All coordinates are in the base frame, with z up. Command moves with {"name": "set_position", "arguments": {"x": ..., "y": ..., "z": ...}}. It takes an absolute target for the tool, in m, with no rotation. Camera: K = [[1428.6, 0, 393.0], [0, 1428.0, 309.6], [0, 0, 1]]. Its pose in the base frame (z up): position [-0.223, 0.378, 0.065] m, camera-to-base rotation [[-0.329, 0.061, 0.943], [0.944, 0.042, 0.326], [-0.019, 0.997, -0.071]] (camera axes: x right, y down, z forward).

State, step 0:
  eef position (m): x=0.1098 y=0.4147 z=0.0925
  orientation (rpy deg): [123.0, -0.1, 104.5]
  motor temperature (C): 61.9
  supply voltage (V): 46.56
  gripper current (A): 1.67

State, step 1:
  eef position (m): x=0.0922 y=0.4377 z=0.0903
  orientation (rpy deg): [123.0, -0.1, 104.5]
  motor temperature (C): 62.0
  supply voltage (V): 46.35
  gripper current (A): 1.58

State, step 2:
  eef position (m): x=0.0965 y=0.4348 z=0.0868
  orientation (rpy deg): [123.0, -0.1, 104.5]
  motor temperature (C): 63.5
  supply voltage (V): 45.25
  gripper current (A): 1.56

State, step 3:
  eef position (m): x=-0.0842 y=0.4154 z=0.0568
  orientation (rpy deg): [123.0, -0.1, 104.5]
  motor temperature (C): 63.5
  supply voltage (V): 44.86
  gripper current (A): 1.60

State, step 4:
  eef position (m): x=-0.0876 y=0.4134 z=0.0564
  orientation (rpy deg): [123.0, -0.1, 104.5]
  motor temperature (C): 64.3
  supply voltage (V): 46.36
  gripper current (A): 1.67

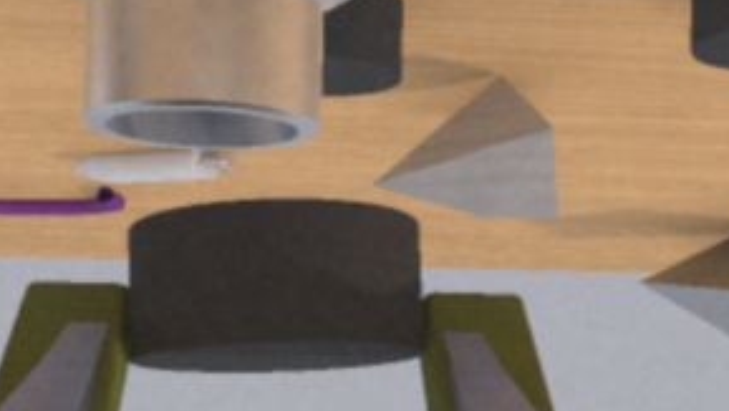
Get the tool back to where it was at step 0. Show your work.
Now at x=-0.0876 y=0.4134 z=0.0564
Move by x=0.1974 y=0.0013 z=0.0361
x: -0.0876 + 0.1974 = 0.1098
y: 0.4134 + 0.0013 = 0.4147
z: 0.0564 + 0.0361 = 0.0925
So: {"name": "set_position", "arguments": {"x": 0.1098, "y": 0.4147, "z": 0.0925}}

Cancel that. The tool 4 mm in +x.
{"name": "set_position", "arguments": {"x": -0.0836, "y": 0.4134, "z": 0.0564}}
